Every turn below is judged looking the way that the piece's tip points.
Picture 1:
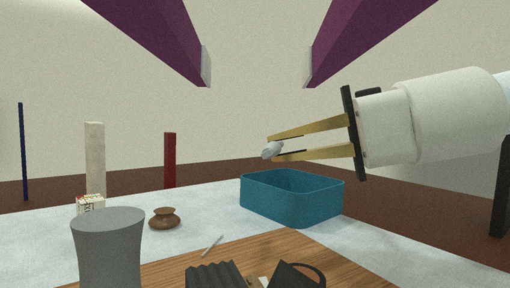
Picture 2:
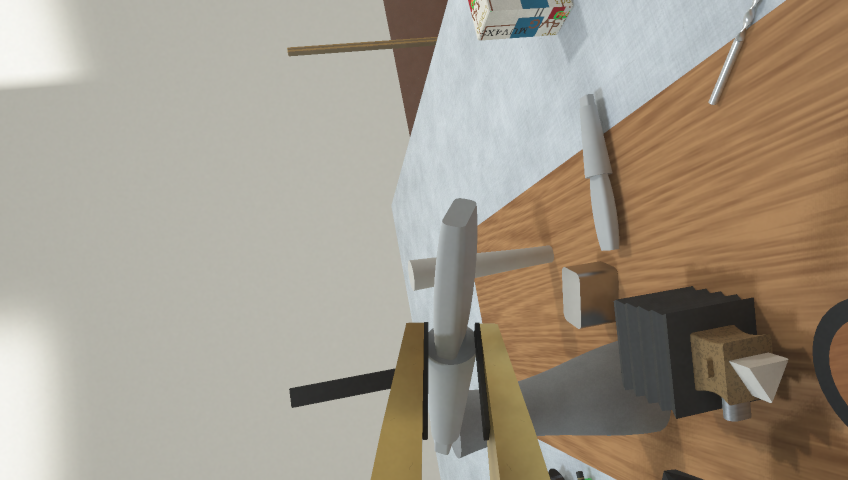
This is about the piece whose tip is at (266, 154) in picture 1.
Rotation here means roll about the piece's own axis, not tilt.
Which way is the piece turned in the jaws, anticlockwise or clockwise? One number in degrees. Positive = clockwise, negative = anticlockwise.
18
